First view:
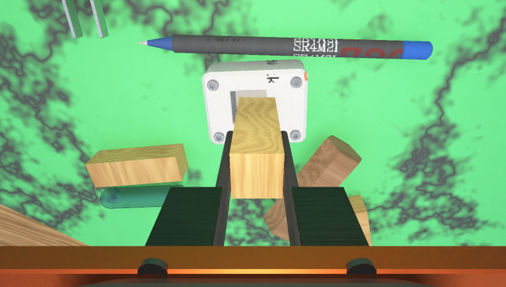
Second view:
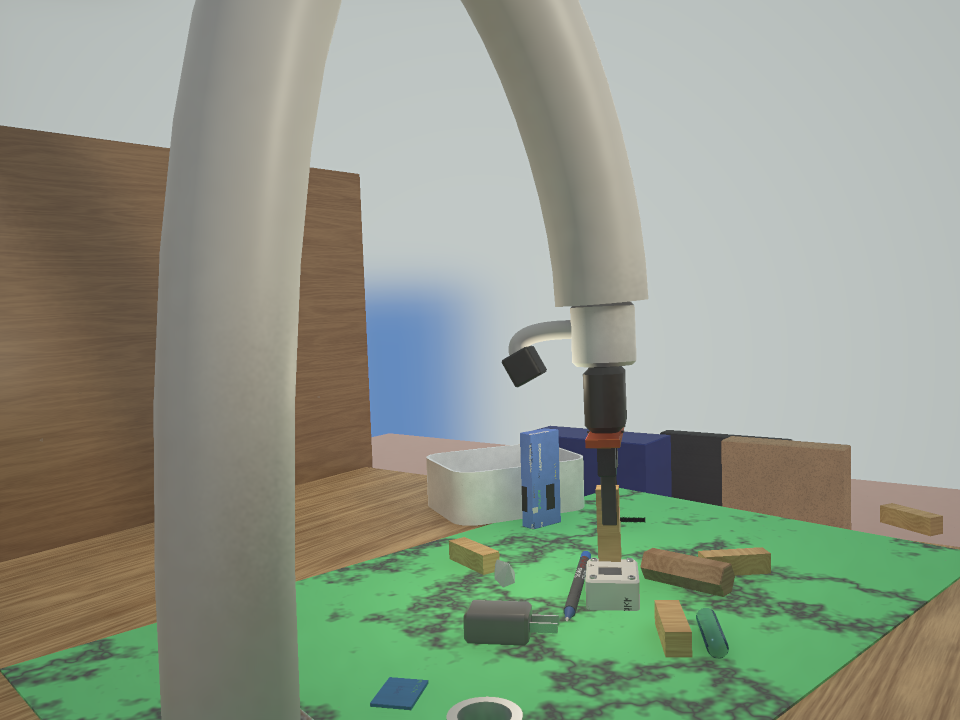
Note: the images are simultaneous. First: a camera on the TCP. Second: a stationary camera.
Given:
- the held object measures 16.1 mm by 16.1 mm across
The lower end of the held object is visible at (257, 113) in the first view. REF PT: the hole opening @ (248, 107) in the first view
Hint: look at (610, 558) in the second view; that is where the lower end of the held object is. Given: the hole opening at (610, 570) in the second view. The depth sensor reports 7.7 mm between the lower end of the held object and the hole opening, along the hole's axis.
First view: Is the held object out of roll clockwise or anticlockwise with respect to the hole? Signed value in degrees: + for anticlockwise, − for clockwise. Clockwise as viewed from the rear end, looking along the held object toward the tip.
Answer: -3
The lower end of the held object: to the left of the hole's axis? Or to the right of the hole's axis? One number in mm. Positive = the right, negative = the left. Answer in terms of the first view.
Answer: 4.2
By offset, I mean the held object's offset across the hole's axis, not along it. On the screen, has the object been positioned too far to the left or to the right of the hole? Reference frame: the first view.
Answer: It has been positioned too far to the right.
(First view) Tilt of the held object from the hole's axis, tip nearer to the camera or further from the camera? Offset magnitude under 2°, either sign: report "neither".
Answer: neither
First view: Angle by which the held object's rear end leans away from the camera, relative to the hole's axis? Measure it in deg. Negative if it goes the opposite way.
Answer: -1
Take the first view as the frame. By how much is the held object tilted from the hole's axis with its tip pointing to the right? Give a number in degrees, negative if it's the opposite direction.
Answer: -2
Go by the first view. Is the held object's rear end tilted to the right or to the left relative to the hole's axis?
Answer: Right
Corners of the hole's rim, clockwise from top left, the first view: (229, 91), (265, 90), (266, 123), (232, 124)
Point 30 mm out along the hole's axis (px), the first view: (244, 135)
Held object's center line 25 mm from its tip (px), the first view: (257, 137)
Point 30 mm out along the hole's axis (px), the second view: (609, 530)
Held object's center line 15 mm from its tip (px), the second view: (609, 538)
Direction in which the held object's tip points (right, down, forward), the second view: [0.04, 1.00, 0.04]
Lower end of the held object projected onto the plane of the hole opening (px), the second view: (610, 568)
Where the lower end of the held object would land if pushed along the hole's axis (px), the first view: (257, 107)
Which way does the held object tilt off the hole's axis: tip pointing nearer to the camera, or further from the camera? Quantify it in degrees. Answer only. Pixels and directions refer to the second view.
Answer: 2° nearer
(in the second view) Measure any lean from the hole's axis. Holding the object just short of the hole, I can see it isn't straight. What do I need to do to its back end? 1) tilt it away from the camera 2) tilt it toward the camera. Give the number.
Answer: 2
